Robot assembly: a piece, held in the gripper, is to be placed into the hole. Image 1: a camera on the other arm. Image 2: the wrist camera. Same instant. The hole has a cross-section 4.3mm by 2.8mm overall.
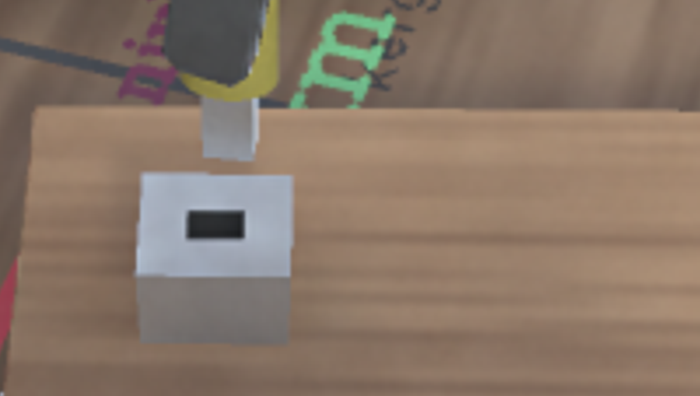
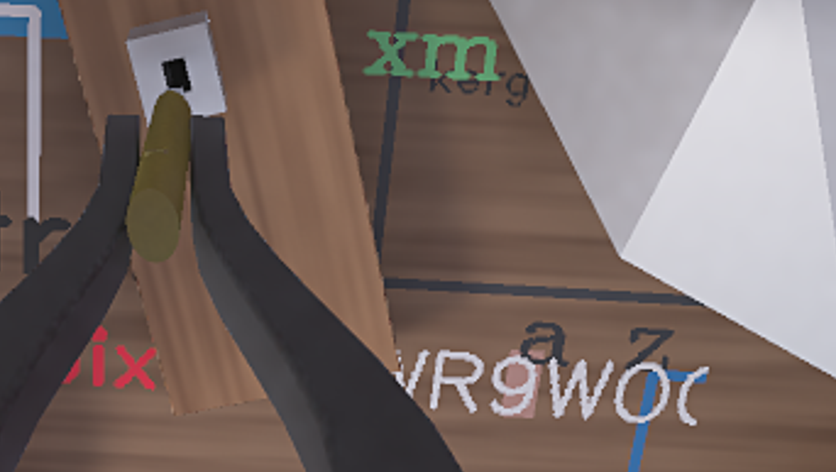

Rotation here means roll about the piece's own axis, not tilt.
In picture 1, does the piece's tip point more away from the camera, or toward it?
away
